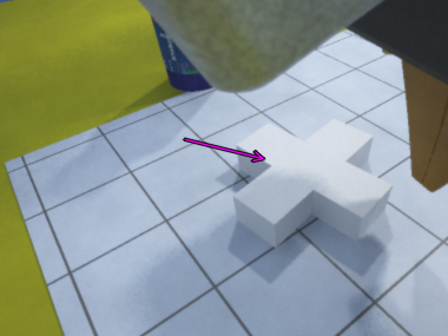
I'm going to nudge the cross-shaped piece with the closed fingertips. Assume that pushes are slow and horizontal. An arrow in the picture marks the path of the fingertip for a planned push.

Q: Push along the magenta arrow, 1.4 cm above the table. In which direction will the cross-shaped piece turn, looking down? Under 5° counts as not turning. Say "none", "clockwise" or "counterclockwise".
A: none
